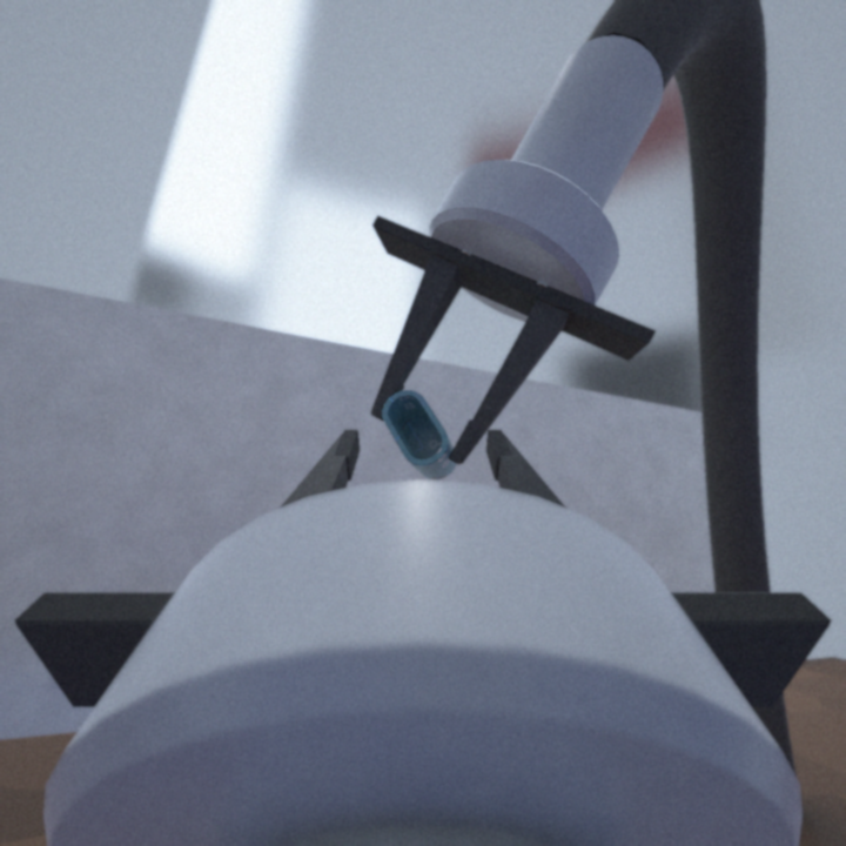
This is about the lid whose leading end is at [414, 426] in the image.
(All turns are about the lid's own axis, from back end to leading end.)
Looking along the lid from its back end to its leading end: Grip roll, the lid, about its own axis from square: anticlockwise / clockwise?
Anticlockwise

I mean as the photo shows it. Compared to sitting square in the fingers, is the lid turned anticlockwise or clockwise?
Clockwise

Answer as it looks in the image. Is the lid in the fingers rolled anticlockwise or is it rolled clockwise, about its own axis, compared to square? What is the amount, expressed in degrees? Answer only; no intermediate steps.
28° clockwise

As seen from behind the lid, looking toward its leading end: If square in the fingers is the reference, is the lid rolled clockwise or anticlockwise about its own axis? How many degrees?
28° anticlockwise
